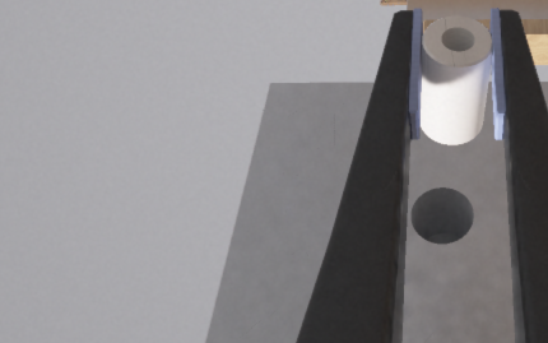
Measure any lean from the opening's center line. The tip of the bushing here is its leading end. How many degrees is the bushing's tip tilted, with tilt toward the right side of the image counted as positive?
-4°

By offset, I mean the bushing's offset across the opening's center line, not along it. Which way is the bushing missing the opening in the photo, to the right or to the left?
It's missing it to the right.

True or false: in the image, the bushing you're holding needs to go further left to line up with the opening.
True

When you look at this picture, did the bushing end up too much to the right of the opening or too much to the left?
right

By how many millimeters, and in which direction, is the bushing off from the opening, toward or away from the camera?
2 mm toward the camera

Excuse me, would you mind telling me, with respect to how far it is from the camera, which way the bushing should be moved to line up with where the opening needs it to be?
Farther from the camera
